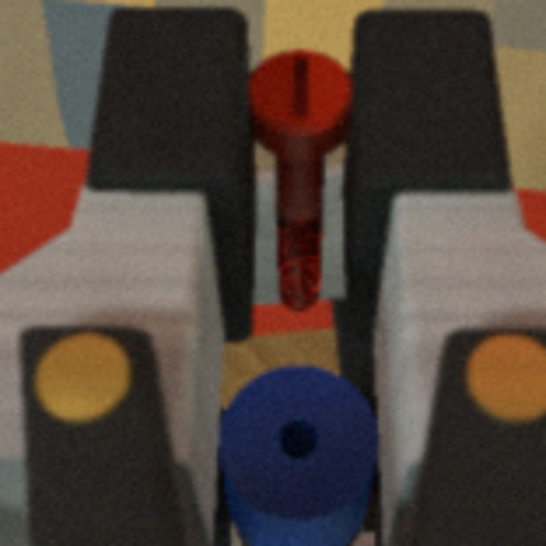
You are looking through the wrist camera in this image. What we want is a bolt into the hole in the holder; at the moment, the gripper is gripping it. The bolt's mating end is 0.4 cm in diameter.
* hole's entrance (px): (298, 439)
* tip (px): (299, 294)
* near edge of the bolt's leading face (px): (299, 313)
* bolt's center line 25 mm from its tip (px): (300, 127)
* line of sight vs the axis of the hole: 20°
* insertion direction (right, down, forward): [-0.02, 0.54, 0.84]
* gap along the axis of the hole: 30 mm
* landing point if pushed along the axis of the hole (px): (298, 414)
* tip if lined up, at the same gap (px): (298, 323)
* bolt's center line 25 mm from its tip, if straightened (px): (300, 127)
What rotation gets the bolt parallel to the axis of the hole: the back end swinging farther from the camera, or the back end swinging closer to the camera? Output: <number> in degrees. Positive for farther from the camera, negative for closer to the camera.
0
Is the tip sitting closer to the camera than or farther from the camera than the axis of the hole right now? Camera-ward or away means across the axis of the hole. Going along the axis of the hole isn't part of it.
farther
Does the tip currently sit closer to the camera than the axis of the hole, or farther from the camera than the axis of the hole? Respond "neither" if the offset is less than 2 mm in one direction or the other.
farther
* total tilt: 0°
